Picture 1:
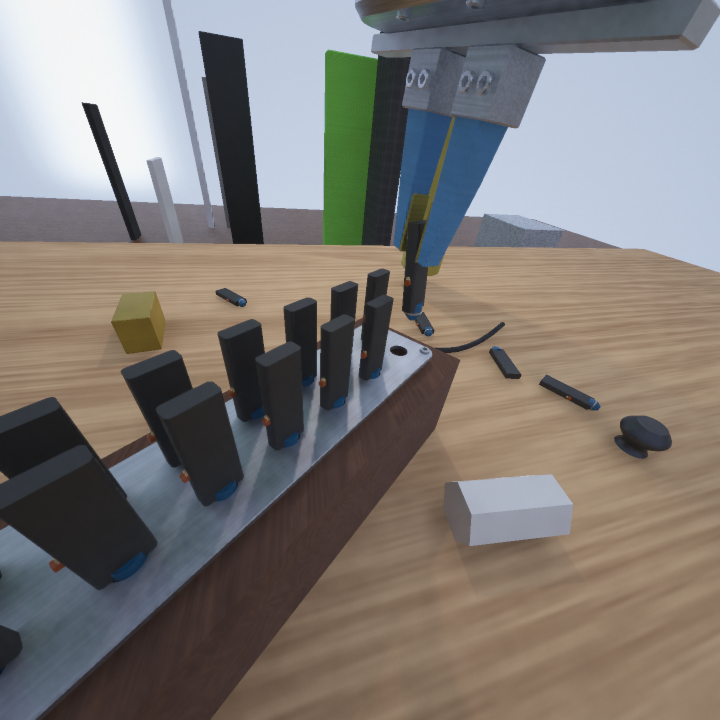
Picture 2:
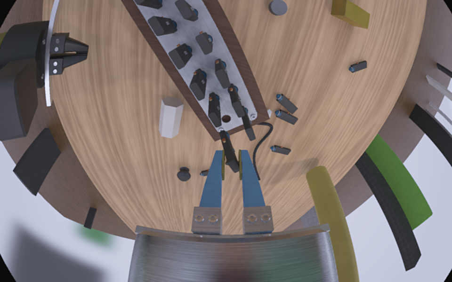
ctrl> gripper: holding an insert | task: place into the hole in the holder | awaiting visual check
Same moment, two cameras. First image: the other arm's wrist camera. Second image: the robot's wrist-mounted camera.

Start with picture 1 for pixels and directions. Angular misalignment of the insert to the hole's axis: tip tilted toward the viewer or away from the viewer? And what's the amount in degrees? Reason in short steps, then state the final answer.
Tip at [412, 318]
30 mm back along its center line: [417, 263]
If it were straight, that would be at [424, 264]
The difference has a component of 1.2 px away from the viewer
At about 0.64 px/mm, that's 1.2 / 0.64 = 1.9 mm
Its rear end leans asin(1.9 / 30) = 4° that way, so its tip points toward the viewer
Answer: 4 deg toward
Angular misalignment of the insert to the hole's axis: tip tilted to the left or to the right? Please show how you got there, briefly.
Tip at [412, 318]
30 mm back along its center line: [417, 263]
If it were straight, that would be at [424, 264]
The difference has a component of 7.0 px to the left
At about 2.05 px/mm, that's 7.0 / 2.05 = 3.4 mm
Its rear end leans asin(3.4 / 30) = 7° that way, so its tip points to the right
Answer: Right
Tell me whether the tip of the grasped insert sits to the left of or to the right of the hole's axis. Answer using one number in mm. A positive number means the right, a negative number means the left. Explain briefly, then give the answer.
Tip at [412, 318], hole at [398, 350]
Gap along the axis ≈ 24.2 mm
Pushed straight in, it lands at [404, 354]
Its miss has a component of 6.2 px to the right
Scale that way ≈ 1.67 px/mm
Offset = 6.2 / 1.67 = 3.7 mm
Answer: +3.7
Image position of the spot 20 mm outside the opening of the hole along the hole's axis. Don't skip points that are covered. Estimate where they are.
[404, 321]
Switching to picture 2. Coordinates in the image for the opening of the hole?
[226, 118]
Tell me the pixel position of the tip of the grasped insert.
[223, 132]
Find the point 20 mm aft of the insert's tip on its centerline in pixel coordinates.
[227, 144]
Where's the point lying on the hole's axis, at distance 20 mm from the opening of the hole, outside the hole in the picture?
[227, 129]
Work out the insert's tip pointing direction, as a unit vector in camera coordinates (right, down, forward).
[-0.21, -0.60, 0.77]
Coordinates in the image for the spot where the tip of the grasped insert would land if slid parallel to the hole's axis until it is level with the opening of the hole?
[222, 119]
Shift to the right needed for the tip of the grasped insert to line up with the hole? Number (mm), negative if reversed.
+4.6
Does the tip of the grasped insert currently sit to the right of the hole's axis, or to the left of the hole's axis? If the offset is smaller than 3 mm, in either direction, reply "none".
Left
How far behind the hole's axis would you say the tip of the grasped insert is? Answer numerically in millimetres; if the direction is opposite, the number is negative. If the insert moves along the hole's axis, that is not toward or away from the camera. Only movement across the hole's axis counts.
+0.7
